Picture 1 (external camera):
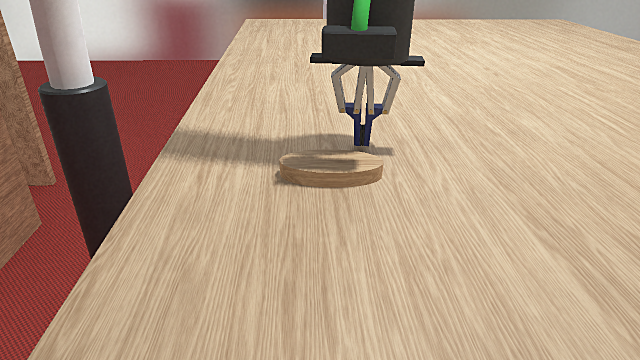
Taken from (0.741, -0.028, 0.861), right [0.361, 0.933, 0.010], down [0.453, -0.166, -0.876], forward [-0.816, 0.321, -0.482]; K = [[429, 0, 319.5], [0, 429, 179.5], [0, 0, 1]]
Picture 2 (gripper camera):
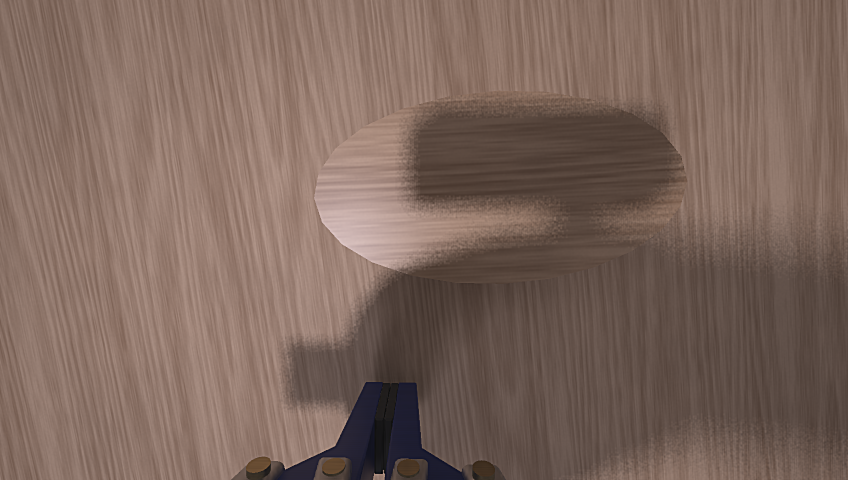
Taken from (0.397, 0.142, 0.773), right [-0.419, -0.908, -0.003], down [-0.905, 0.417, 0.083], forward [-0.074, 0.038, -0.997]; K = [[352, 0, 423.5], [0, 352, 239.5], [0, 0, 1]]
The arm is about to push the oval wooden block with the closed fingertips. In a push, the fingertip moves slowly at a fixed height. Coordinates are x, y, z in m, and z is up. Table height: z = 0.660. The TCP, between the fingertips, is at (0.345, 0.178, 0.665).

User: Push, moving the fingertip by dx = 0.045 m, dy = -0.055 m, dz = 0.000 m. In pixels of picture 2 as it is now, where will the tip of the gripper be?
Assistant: (491, 204)

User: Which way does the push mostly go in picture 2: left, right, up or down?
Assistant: up

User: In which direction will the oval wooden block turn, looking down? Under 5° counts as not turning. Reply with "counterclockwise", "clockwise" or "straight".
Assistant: straight

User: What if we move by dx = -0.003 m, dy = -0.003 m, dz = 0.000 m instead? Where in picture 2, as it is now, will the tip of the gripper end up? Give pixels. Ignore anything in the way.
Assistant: (404, 409)
